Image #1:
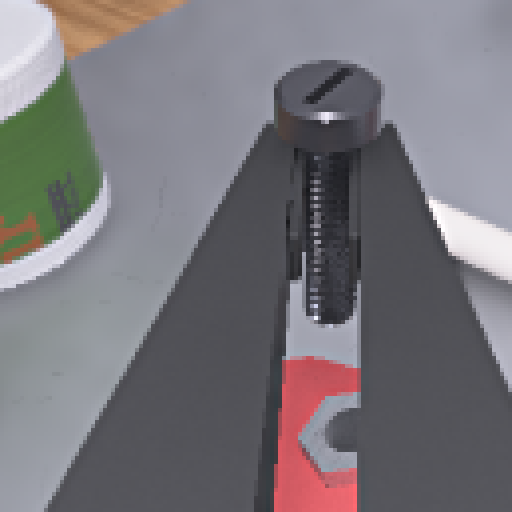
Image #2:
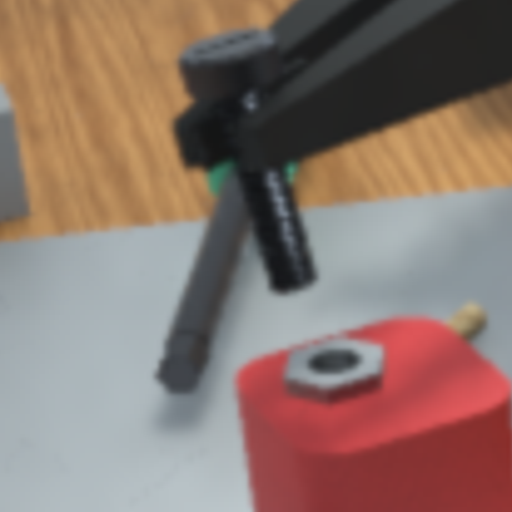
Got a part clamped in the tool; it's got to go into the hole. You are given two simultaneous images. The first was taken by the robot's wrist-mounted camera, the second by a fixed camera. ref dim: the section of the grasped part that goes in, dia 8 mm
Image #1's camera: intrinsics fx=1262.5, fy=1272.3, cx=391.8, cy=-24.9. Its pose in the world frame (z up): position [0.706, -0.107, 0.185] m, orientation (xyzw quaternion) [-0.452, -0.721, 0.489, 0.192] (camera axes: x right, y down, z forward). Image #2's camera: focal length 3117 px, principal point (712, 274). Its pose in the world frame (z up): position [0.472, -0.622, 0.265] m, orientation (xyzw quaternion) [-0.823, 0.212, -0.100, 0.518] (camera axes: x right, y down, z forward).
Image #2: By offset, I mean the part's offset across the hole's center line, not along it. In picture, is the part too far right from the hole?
No
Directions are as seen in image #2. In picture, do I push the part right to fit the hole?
Yes
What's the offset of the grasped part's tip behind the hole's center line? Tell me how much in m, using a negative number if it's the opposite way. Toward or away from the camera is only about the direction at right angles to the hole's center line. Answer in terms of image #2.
-0.0060
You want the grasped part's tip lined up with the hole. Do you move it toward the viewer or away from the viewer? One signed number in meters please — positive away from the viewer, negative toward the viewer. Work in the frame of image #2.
0.0060
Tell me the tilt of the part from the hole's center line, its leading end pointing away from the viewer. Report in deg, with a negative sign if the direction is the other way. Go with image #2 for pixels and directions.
-7
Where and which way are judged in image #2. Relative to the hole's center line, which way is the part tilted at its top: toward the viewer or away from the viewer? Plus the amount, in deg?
away, 7°
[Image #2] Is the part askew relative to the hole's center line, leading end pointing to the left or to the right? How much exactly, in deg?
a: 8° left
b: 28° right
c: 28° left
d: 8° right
d
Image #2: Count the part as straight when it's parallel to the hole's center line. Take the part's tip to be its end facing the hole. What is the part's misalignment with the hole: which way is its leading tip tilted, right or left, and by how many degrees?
Right, 8 degrees
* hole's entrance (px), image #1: (352, 429)
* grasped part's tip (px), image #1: (330, 309)
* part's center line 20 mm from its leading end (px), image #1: (329, 201)
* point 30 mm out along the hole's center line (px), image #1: (314, 276)
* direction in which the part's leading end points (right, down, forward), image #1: [-0.02, 0.89, 0.45]
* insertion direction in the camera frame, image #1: [0.17, 0.88, 0.45]
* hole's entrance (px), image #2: (334, 361)
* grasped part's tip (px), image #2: (294, 284)
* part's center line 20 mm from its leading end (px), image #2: (259, 164)
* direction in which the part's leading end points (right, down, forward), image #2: [0.21, 0.91, 0.35]
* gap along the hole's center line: 0.0171 m
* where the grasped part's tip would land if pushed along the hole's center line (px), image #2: (306, 382)
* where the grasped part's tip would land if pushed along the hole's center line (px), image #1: (350, 392)
